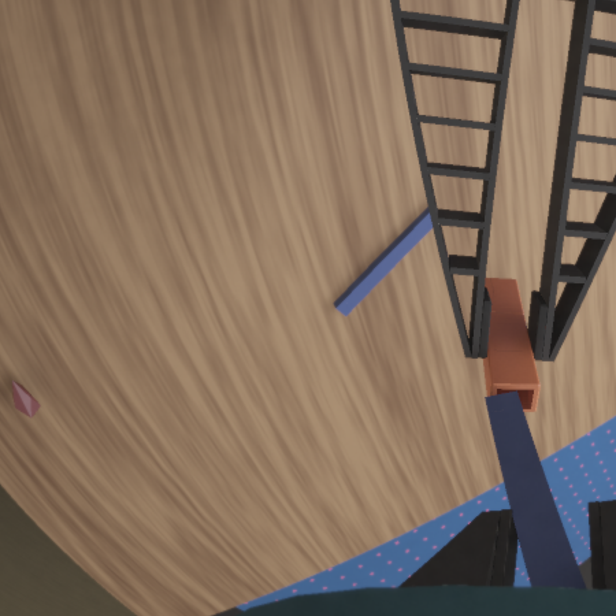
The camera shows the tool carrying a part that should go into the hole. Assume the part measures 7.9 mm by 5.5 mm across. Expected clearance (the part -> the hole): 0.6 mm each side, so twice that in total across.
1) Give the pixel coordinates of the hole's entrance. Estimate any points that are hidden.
(514, 399)
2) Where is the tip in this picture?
(502, 403)
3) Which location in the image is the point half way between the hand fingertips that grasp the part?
(552, 517)
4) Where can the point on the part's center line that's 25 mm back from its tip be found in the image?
(519, 465)
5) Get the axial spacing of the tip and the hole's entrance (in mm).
1.5
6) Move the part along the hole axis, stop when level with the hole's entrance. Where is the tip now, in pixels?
(502, 399)
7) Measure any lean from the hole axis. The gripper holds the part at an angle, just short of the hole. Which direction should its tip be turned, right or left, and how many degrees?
Right, 3.6 degrees
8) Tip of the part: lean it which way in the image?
Right
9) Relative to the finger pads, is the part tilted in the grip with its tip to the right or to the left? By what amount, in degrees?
13.3° left
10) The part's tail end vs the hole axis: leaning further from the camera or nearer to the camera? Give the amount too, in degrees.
11.2° nearer
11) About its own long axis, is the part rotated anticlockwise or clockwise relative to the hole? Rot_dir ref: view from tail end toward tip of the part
anticlockwise
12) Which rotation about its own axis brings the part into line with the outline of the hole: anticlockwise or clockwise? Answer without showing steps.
clockwise
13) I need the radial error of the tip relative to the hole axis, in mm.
3.0
